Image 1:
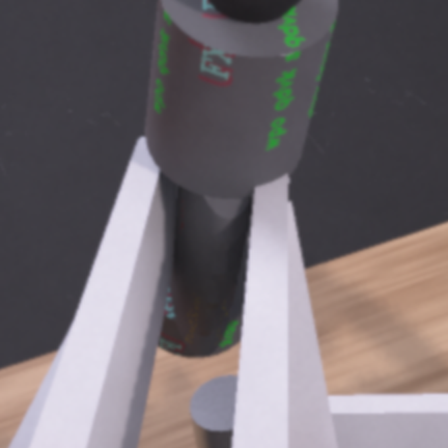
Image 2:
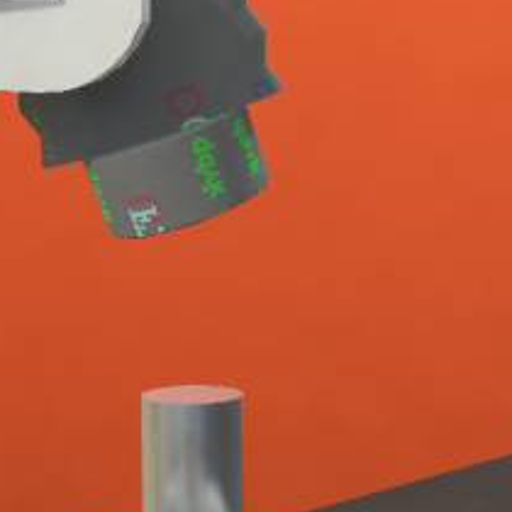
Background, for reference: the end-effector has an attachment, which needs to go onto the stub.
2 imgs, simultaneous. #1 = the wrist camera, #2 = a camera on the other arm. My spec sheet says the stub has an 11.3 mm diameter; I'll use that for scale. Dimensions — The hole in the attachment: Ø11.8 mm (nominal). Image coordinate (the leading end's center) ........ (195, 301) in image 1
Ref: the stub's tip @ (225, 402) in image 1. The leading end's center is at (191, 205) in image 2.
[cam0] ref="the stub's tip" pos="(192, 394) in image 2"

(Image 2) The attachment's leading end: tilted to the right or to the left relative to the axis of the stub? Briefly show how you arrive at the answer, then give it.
Leading end at (191, 205)
10 mm back along its center line: (159, 120)
If it were straight, that would be at (190, 114)
The difference has a component of 30.0 px to the left
At about 9.24 px/mm, that's 30.0 / 9.24 = 3.2 mm
Its back end leans asin(3.2 / 10) = 19° that way, so its leading end points to the right
So: Right
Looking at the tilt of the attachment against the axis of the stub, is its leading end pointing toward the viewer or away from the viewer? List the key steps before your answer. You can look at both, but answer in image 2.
If it were straight, the attachment would be seen about 88° from end-on
It's seen about 78° from end-on
Its back end leans 88 - 78 = 10° toward the viewer, so its leading end points away from the viewer
So: Away
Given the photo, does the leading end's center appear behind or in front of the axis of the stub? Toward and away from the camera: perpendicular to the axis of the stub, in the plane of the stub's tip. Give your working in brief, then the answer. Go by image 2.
Image 2: leading end at (191, 205), stub at (192, 394)
Image 1: leading end at (195, 301), stub at (225, 402)
Let g be the gap along the axis, d the offset away from image 2's camera, and s the offset to the right in image 2
s ≈ 0.1 mm
In image 2 it looks 20.8 mm out along the axis: 0.98 g + 0.18 d = 20.8
In image 1 it looks -2.2 mm across the axis (right is positive): -1.0 d - 0.01 s = -2.2
Solving: g = 20.8 mm, d = 2.2 mm
So: Behind
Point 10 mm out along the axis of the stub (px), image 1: (218, 353)
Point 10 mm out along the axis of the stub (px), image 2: (191, 304)
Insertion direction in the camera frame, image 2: [0.00, 0.99, 0.12]
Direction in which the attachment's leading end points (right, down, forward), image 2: [0.31, 0.90, 0.32]
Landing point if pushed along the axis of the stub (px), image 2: (193, 390)
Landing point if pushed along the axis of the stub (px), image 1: (211, 404)
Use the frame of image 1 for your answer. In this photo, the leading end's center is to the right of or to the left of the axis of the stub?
Left
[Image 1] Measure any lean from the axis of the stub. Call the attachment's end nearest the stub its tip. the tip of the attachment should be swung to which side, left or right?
right
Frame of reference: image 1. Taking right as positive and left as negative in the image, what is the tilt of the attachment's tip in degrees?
-10°
